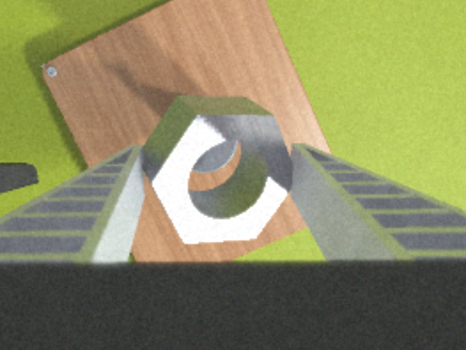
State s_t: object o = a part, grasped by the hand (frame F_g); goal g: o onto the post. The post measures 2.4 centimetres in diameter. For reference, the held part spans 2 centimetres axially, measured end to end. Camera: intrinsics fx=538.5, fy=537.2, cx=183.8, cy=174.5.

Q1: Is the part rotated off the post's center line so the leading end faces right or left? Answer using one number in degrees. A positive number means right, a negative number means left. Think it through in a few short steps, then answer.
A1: Leading end at (204, 155)
20 mm back along its center line: (227, 180)
If it were straight, that would be at (205, 165)
The difference has a component of 22.7 px right
At about 3.58 px/mm, that's 22.7 / 3.58 = 6.3 mm
Its tail end leans asin(6.3 / 20) = 18° that way, so its leading end points left
Final answer: -18
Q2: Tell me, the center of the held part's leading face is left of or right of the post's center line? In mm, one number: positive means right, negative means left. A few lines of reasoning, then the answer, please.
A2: Leading end at (204, 155), post at (204, 140)
Gap along the axis ≈ 18.4 mm
Pushed straight on, it lands at (204, 148)
Its miss has a component of 0.1 px right
Scale that way ≈ 2.88 px/mm
Offset = 0.1 / 2.88 = 0.0 mm
Final answer: 0.0
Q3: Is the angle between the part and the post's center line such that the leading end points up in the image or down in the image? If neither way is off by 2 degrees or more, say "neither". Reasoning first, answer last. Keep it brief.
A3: Leading end at (204, 155)
20 mm back along its center line: (227, 180)
If it were straight, that would be at (205, 165)
The difference has a component of 15.9 px down in the image
At about 3.52 px/mm, that's 15.9 / 3.52 = 4.5 mm
Its tail end leans asin(4.5 / 20) = 13° that way, so its leading end points up in the image
Final answer: Up
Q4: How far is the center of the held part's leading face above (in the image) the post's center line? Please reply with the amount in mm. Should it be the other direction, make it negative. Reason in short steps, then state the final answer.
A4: Leading end at (204, 155), post at (204, 140)
Gap along the axis ≈ 18.4 mm
Pushed straight on, it lands at (204, 148)
Its miss has a component of 7.7 px down in the image
Scale that way ≈ 2.86 px/mm
Offset = 7.7 / 2.86 = 2.7 mm
Final answer: -2.7
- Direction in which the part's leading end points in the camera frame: [-0.29, -0.38, 0.88]
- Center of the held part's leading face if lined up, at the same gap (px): (204, 147)
